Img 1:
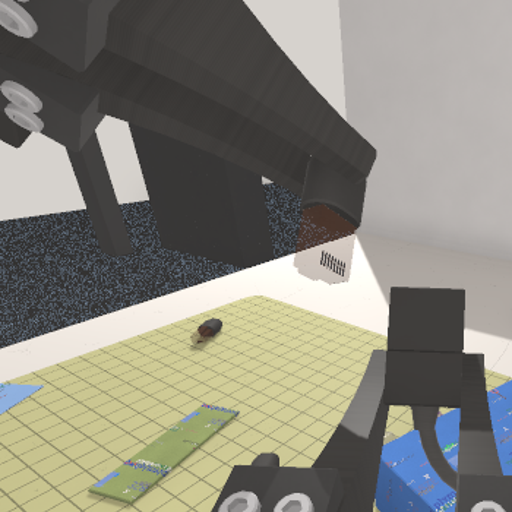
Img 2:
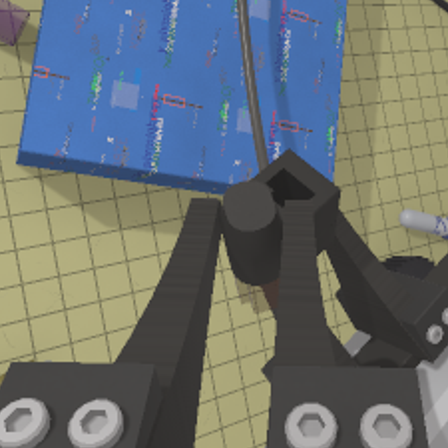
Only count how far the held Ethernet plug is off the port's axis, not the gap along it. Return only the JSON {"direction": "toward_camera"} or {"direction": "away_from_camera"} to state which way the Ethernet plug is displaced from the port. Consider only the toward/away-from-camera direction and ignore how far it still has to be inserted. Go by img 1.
{"direction": "toward_camera"}

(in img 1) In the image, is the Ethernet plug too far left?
Yes

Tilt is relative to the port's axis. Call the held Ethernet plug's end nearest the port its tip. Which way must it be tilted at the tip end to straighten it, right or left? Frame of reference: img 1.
right

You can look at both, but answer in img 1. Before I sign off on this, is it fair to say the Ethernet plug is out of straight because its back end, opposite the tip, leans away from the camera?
Yes
